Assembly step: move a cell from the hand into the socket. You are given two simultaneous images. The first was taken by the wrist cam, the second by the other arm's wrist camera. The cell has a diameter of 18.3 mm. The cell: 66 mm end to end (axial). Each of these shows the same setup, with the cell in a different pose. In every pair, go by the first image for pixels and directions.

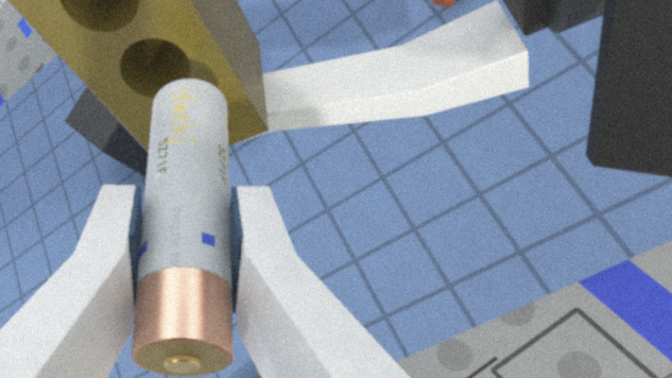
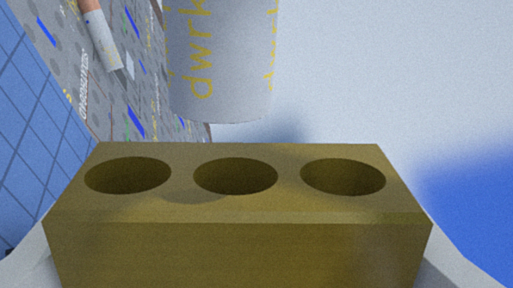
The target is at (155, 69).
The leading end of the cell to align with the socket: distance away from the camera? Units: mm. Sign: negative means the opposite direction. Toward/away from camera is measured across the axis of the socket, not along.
2.9

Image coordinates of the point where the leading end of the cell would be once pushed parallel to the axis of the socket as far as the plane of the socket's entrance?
(190, 62)

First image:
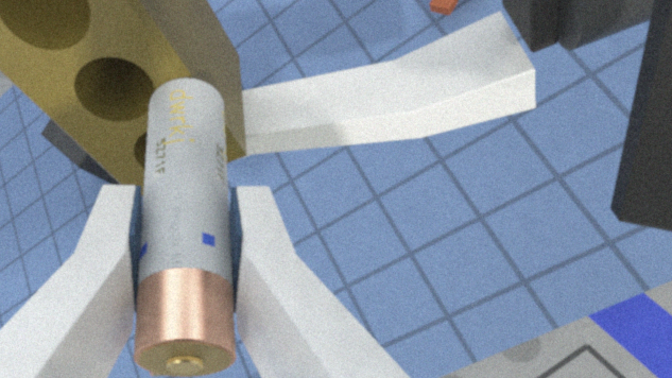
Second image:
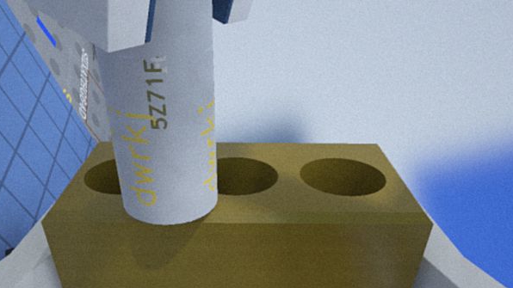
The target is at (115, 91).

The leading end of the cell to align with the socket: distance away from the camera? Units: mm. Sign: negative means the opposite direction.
-2.9

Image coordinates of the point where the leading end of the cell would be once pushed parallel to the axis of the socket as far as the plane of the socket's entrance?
(186, 107)

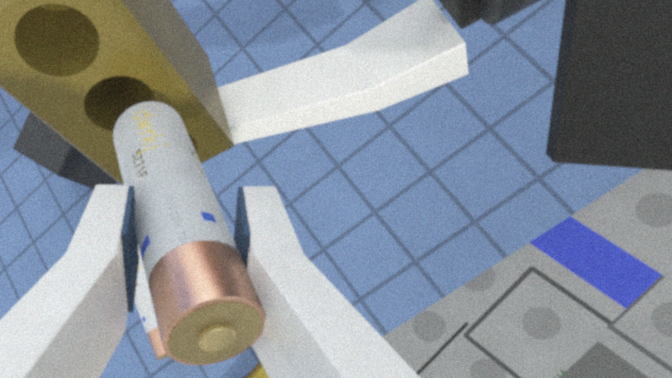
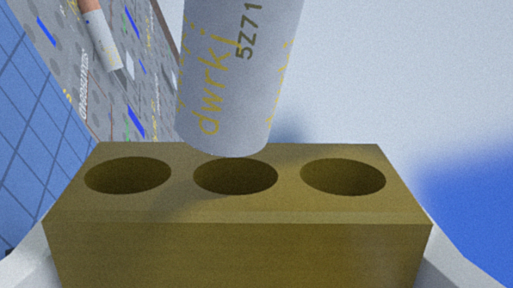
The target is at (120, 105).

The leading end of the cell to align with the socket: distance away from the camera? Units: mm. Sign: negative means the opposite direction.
0.2

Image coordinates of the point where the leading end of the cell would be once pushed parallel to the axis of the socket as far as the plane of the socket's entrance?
(142, 101)

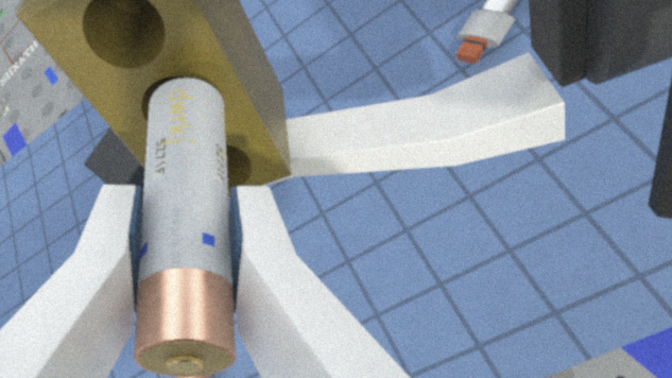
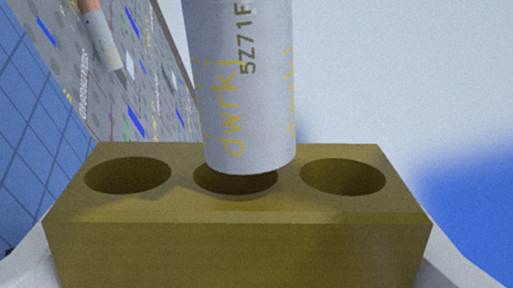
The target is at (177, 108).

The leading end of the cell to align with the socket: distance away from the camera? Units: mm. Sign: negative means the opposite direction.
5.4

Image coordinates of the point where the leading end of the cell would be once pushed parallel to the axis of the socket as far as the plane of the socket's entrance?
(188, 91)
